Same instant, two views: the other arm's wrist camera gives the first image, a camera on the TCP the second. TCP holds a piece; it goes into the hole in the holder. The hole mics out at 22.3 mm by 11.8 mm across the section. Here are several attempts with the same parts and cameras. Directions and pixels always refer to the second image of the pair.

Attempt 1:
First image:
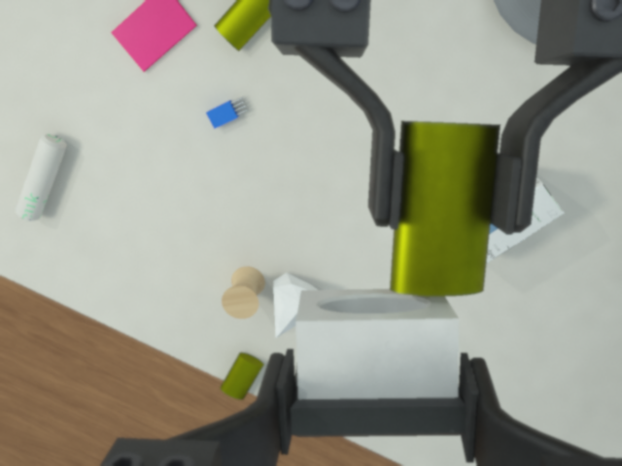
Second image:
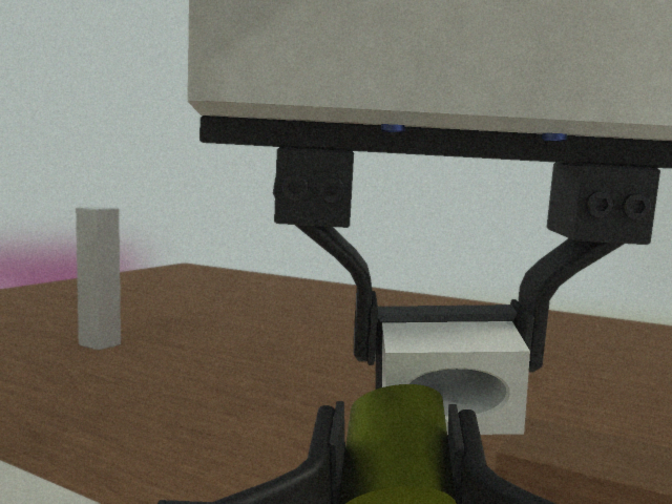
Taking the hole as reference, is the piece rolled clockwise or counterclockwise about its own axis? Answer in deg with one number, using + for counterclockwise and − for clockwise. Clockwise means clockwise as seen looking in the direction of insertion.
12
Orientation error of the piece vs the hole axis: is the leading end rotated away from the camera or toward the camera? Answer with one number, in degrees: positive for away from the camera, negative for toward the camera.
1
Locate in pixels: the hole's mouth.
(456, 394)
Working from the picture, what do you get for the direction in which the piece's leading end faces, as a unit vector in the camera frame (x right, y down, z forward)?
[0.09, -0.29, 0.95]
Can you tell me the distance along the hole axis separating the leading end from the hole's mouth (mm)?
2 mm

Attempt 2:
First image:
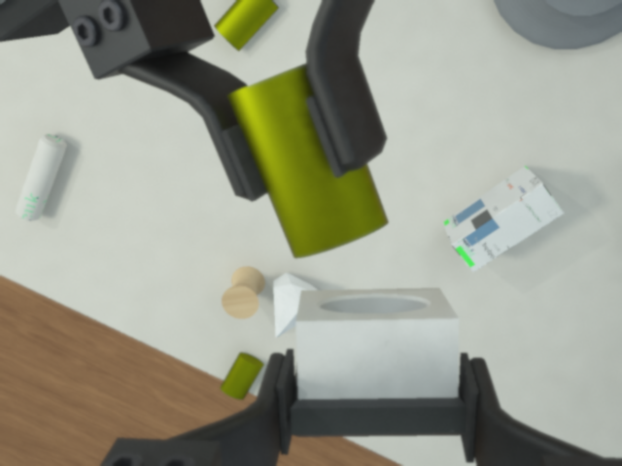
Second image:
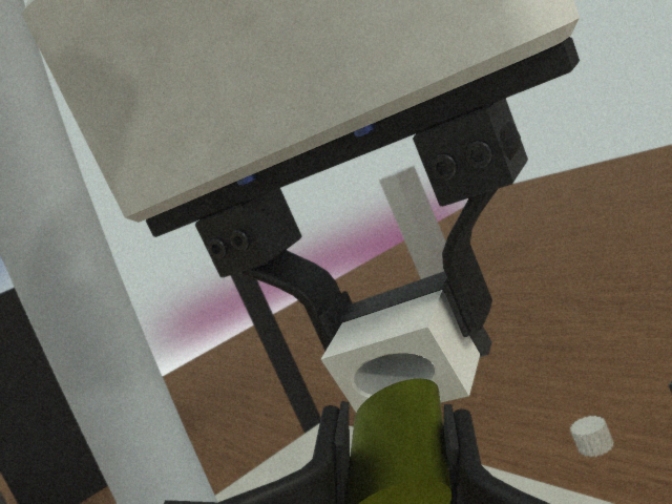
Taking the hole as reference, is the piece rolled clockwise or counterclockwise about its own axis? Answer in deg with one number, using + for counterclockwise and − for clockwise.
2
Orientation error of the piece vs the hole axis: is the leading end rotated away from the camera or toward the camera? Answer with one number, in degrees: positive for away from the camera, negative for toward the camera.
16
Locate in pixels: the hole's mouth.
(392, 377)
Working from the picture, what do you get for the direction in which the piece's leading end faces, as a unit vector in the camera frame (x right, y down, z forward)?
[0.09, -0.29, 0.95]
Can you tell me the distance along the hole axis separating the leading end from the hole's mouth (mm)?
14 mm

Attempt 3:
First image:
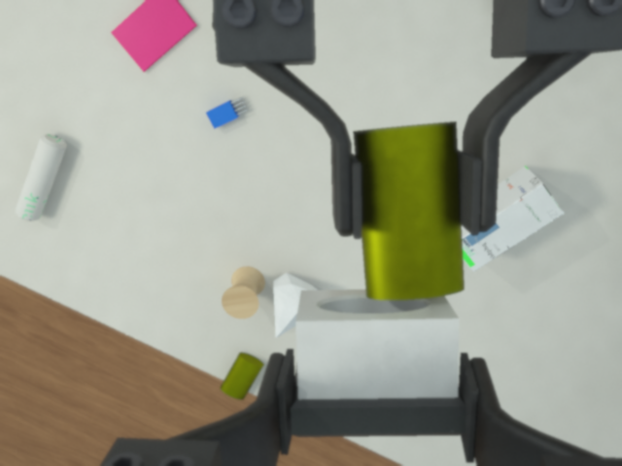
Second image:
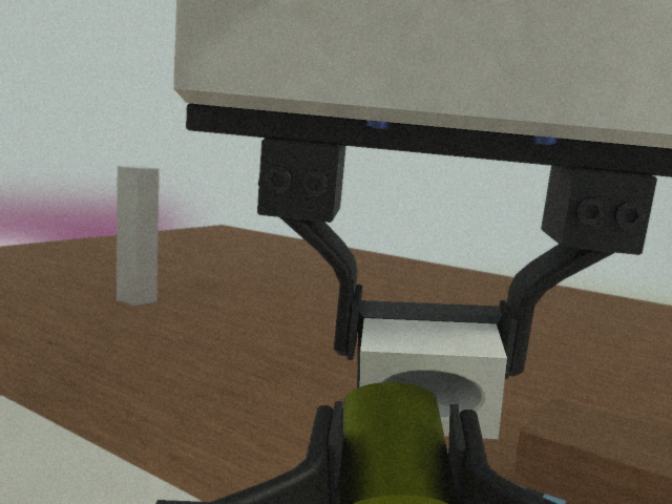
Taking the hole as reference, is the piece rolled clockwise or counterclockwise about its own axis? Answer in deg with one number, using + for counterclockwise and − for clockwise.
2
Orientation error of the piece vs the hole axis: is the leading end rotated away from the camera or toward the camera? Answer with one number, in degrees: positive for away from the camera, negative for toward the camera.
-1
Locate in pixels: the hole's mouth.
(430, 395)
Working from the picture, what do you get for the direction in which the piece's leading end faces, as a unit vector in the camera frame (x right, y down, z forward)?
[0.03, -0.35, 0.94]
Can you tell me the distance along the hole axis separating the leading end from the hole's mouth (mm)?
2 mm

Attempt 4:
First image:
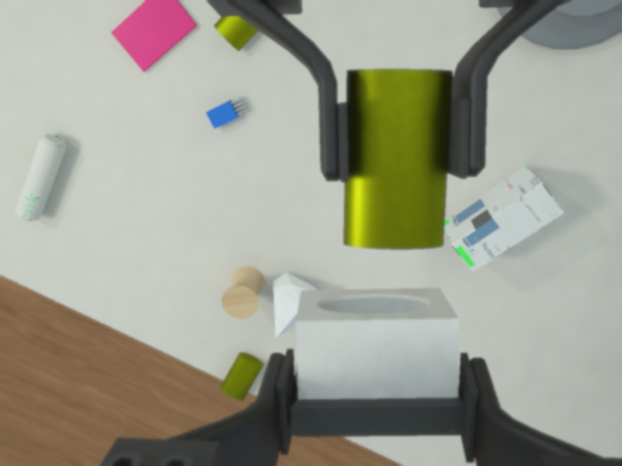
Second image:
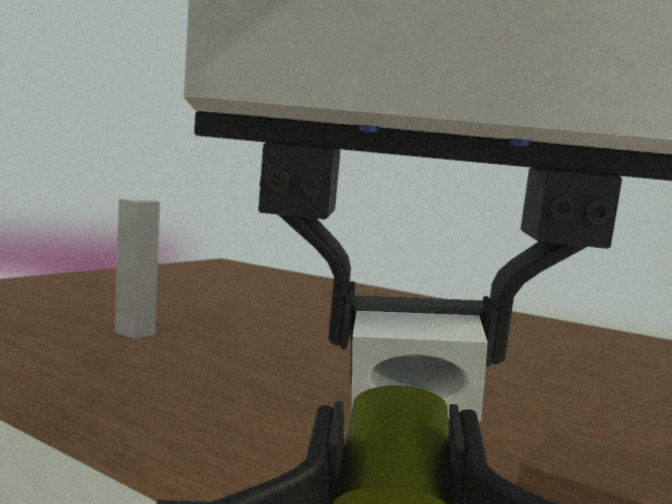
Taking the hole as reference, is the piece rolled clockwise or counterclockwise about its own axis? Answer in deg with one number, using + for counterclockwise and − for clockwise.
2
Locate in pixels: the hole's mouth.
(417, 379)
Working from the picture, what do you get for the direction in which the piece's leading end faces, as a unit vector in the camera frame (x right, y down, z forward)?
[0.13, -0.29, 0.95]
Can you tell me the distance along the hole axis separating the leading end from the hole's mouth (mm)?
12 mm
